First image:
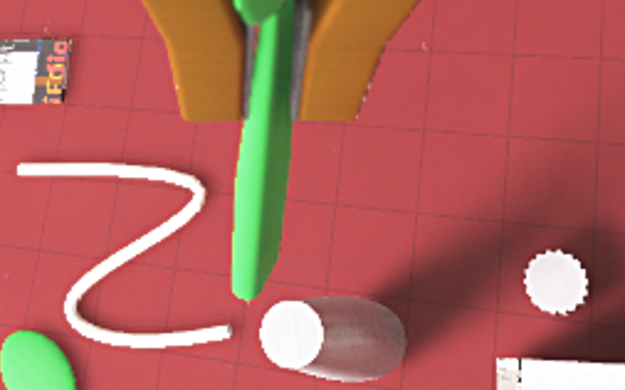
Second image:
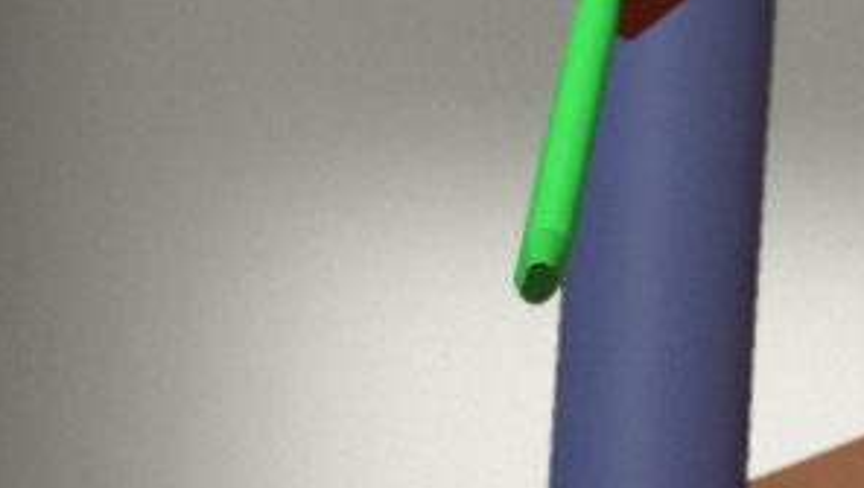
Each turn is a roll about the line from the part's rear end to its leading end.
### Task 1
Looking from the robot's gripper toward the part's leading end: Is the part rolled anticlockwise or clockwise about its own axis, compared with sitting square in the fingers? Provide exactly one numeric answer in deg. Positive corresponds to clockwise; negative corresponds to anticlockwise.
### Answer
28
